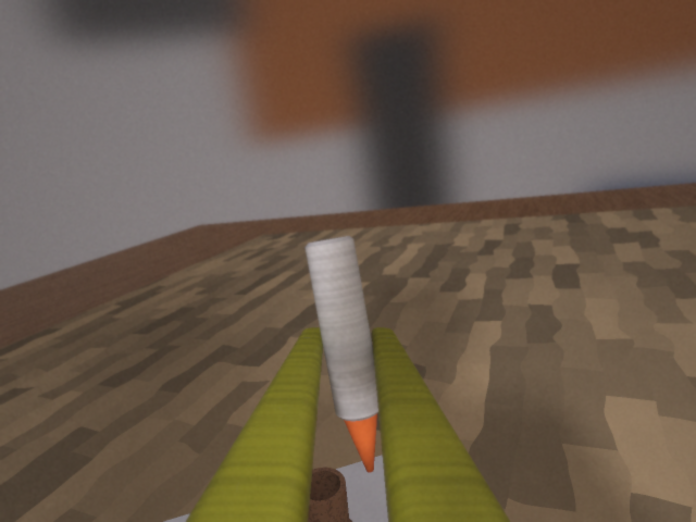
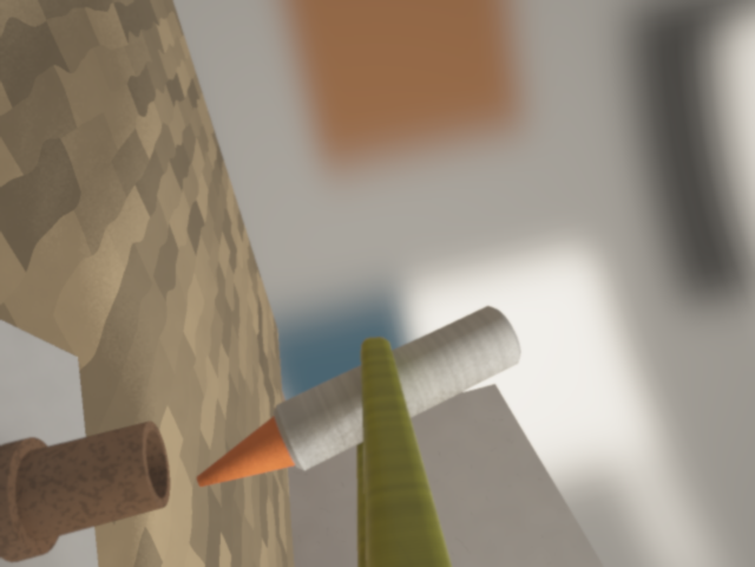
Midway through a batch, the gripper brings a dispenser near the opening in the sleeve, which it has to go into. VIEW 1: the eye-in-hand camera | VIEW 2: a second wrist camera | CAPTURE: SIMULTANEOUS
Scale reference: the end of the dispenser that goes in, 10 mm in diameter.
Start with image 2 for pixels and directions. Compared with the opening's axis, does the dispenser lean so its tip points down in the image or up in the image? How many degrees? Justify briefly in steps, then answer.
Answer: Tip at (198, 481)
50 mm back along its center line: (441, 364)
If it were straight, that would be at (459, 412)
The difference has a component of 51.1 px up in the image
At about 5.24 px/mm, that's 51.1 / 5.24 = 9.8 mm
Its rear end leans asin(9.8 / 50) = 11° that way, so its tip points down in the image
=> down, 11°
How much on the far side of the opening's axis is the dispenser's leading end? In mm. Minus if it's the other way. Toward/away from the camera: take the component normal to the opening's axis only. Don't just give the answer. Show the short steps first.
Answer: Image 2: tip at (198, 481), opening at (157, 463)
Image 1: tip at (370, 470), opening at (321, 485)
Let g be the gap along the axis, d the offset away from image 2's camera, and s the offset downward in image 2
s ≈ 4.7 mm
In image 2 it looks 6.3 mm out along the axis: 0.97 g + 0.26 d - 0.01 s = 6.3
In image 1 it looks 13.8 mm across the axis (right is positive): 0.97 d + 0.24 s = 13.8
Solving: g = 3.0 mm, d = 13.1 mm
=> 13.1
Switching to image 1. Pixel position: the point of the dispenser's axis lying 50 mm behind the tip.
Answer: (338, 293)
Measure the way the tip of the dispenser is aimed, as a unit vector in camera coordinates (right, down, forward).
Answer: [0.17, 0.98, 0.07]
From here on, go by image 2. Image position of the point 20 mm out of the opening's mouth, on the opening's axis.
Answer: (281, 431)
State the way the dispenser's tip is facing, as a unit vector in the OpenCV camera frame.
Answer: [-0.90, 0.40, -0.17]
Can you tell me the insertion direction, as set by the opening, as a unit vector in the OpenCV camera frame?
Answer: [-0.96, 0.22, -0.15]
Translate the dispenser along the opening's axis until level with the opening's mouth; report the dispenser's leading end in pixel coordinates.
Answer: (181, 486)
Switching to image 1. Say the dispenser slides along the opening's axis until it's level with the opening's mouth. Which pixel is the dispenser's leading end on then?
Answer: (371, 479)
